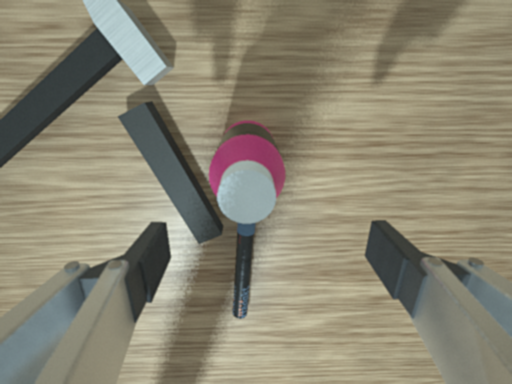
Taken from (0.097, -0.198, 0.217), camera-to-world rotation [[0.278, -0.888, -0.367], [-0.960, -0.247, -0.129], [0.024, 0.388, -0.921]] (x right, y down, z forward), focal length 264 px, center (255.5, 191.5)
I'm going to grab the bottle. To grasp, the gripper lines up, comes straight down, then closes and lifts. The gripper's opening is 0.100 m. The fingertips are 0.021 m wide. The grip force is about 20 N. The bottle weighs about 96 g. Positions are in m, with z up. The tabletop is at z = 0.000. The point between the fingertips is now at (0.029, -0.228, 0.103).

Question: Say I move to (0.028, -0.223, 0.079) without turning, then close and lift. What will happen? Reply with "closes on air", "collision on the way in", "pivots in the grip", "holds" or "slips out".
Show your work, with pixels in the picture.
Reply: Open fingertips: (172, 216) and (342, 215)
Their height above the table: 0.079 m
Way in: clear.
The fingers overlap it by 0.023 m from their tips.
They meet a corner or a slope.
That's too steep for friction to hold.
Answer: slips out

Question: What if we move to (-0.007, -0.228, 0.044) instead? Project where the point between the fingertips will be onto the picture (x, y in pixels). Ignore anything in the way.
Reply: (249, 234)

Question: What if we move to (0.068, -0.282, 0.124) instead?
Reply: (430, 217)

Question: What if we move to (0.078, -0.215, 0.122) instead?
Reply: (278, 147)

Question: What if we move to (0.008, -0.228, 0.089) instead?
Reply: (256, 254)
